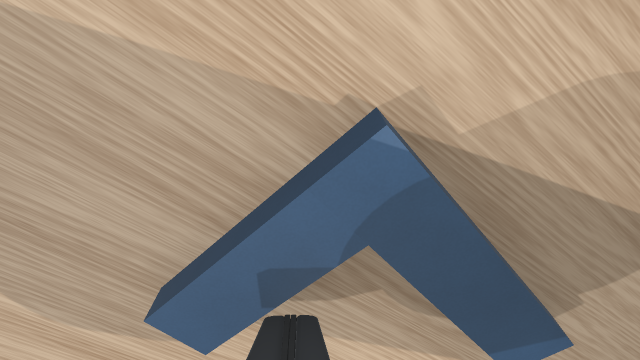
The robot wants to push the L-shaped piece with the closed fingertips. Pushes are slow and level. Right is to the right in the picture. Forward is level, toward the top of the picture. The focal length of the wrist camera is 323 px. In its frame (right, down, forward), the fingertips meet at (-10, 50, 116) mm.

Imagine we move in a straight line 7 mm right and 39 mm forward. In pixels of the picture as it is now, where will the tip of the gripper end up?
(307, 233)

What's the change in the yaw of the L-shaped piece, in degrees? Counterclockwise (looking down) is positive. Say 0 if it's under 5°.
-22

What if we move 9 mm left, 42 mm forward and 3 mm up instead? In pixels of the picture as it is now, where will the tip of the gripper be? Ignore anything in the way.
(254, 234)

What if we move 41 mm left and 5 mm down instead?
(180, 311)

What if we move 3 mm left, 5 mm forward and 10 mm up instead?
(278, 338)
